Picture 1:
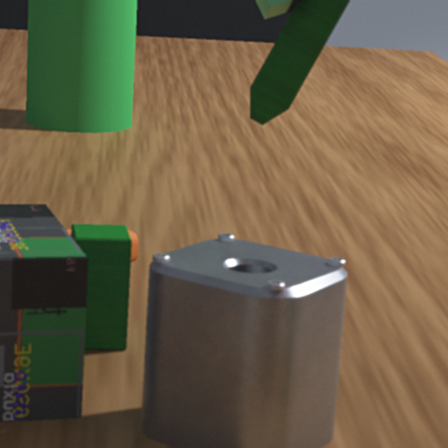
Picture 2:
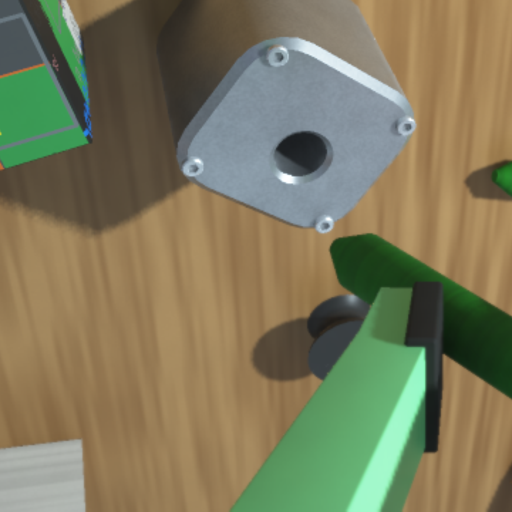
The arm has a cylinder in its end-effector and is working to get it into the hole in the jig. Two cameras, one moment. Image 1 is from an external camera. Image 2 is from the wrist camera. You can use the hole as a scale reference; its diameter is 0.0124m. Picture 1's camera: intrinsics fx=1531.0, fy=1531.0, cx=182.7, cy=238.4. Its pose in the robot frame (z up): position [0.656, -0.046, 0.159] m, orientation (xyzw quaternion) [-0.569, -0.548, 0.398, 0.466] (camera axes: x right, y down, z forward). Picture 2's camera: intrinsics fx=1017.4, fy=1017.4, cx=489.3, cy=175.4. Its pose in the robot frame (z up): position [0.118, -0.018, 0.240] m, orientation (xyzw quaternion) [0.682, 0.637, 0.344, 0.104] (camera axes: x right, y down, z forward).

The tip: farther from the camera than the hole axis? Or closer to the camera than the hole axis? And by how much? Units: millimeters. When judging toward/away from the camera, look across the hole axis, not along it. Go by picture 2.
Closer, 5.4 mm
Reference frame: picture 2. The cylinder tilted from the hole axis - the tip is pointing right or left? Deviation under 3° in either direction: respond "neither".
Left
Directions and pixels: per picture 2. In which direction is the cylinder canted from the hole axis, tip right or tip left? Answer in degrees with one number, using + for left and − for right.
27
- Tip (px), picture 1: (256, 121)
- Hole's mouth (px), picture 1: (250, 265)
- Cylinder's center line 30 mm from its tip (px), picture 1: (311, 23)
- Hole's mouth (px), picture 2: (301, 157)
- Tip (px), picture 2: (337, 246)
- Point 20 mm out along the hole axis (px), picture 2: (320, 210)
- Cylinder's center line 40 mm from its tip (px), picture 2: (482, 338)
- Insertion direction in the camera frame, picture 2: [-0.34, -0.58, 0.74]
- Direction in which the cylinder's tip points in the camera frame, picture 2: [-0.73, -0.36, 0.58]
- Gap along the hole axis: 38.7 mm
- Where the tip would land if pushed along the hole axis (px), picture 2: (298, 138)
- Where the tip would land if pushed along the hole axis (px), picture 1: (246, 260)
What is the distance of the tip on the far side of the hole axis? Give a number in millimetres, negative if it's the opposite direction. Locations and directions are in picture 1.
5.3
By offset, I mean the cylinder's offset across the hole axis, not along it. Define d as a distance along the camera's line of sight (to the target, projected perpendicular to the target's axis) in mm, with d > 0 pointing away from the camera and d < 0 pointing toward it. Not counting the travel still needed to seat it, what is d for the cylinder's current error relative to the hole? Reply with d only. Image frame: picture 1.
5.3
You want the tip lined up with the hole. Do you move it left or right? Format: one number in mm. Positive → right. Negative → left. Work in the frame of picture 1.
1.1
